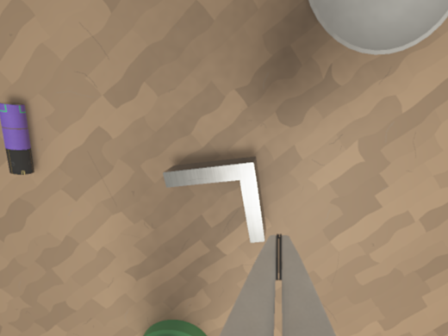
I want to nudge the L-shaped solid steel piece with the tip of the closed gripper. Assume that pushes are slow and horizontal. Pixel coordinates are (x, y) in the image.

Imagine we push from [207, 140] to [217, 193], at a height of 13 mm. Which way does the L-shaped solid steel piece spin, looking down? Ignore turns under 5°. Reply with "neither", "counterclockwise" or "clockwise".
counterclockwise
